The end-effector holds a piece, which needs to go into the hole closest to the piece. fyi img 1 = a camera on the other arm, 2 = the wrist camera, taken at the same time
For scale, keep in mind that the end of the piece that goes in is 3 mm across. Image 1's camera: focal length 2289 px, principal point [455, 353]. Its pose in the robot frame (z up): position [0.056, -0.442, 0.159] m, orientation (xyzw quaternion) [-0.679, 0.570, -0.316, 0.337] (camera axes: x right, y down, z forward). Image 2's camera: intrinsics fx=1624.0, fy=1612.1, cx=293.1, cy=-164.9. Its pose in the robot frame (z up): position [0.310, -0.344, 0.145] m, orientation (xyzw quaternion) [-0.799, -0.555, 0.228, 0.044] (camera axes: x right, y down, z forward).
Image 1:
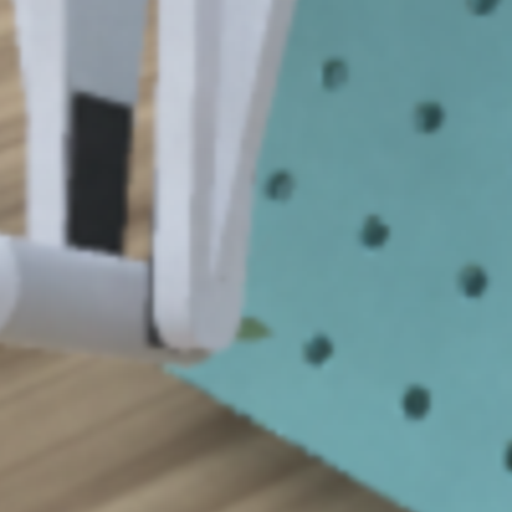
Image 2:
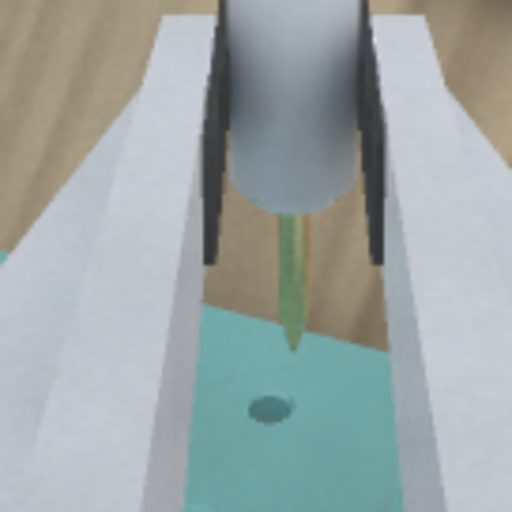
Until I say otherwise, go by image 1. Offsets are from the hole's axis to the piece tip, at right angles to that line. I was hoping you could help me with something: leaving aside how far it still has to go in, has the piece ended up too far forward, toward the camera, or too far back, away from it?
back
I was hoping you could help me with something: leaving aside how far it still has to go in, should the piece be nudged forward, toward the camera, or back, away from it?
forward
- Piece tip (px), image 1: [273, 333]
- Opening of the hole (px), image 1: [317, 349]
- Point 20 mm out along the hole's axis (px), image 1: [229, 320]
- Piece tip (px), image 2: [293, 352]
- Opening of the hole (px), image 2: [269, 406]
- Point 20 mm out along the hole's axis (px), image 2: [266, 228]
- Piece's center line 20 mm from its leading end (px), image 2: [293, 157]
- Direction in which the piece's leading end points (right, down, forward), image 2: [0.00, 0.97, 0.26]
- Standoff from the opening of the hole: 7 mm
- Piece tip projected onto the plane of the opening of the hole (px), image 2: [294, 411]
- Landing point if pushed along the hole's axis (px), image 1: [302, 343]
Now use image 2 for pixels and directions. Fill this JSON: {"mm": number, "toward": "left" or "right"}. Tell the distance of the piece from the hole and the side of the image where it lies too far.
{"mm": 2, "toward": "right"}
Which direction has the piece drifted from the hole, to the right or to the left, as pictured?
It has drifted to the right.
